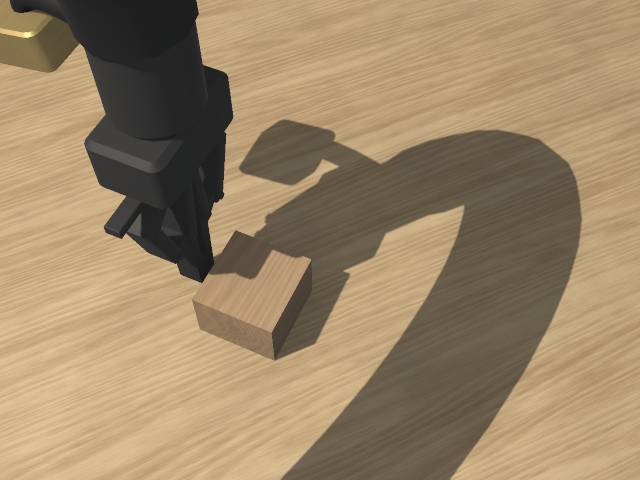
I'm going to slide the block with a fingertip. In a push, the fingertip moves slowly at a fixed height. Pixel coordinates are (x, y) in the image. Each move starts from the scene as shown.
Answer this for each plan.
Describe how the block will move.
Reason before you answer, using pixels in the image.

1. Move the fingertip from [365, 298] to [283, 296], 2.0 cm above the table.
Center of mass: [254, 294]
Looking along the push, its line passes 0.2 cm left of the center of mass.
That leaves almost no lever to turn it.
Answer: It slides along with almost no turn.

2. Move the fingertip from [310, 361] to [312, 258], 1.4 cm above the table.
Center of mass: [254, 294]
Looking along the push, its line passes 3.3 cm right of the center of mass.
Pushing on the right turns it counterclockwise.
Answer: It slides, and turns counterclockwise by about 20° (seen from above).

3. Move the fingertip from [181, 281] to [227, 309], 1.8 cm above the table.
Center of mass: [254, 294]
Looking along the push, its line passes 1.7 cm right of the center of mass.
Pushing on the right turns it counterclockwise.
Answer: It slides, and turns counterclockwise by about 15° (seen from above).

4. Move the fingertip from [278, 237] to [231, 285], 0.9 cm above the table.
Center of mass: [254, 294]
Looking along the push, its line passes 1.9 cm right of the center of mass.
Pushing on the right turns it counterclockwise.
Answer: It slides, and turns counterclockwise by about 30° (seen from above).
